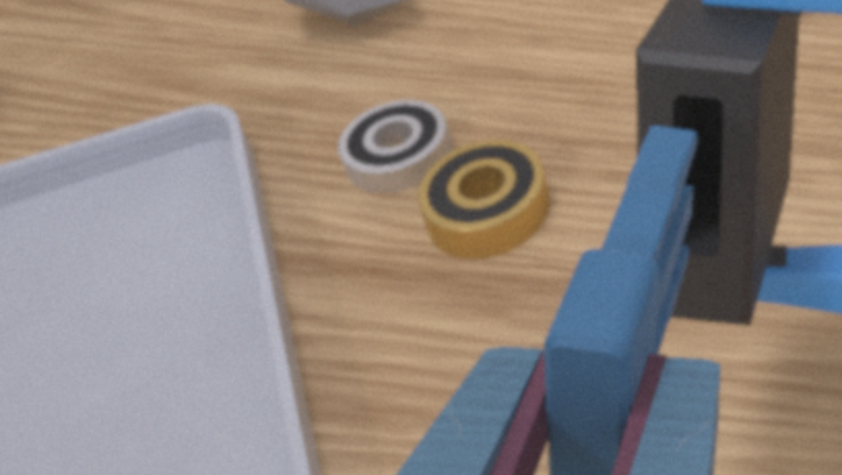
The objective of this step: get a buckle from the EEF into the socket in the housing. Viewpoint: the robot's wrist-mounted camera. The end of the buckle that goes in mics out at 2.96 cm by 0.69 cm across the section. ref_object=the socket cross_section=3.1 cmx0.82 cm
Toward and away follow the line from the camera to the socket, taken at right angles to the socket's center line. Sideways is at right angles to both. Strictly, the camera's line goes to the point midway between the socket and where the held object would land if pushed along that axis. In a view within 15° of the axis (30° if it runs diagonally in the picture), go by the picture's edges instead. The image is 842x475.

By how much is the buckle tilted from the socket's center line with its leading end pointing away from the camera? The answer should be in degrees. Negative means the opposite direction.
-8.3
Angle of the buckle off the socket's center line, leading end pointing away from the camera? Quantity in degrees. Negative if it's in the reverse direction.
-8.3
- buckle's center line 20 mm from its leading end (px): x=634, y=298
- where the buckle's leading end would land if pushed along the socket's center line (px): x=688, y=154
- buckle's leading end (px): x=670, y=194
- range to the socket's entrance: 17.6 cm
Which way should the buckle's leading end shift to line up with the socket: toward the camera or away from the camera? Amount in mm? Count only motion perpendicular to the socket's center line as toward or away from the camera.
4 mm away
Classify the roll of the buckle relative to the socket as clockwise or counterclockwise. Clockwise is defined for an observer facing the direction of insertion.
clockwise
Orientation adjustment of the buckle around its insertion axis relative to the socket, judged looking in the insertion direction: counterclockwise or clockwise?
counterclockwise
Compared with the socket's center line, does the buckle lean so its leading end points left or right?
left
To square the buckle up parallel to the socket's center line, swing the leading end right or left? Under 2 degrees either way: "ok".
right
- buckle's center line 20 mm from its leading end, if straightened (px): x=631, y=280
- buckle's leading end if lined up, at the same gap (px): x=679, y=220
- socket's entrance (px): x=696, y=178
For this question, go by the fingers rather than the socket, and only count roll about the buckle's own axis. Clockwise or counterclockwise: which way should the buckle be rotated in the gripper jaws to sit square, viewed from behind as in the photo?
Counterclockwise
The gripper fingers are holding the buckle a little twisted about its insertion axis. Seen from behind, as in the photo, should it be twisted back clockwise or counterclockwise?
Counterclockwise
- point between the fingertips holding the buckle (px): x=607, y=371
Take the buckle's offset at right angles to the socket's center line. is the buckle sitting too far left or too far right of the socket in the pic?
too far left
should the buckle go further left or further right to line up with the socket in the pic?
further right
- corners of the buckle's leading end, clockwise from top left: x=650, y=124, x=696, y=132, x=688, y=258, x=645, y=252
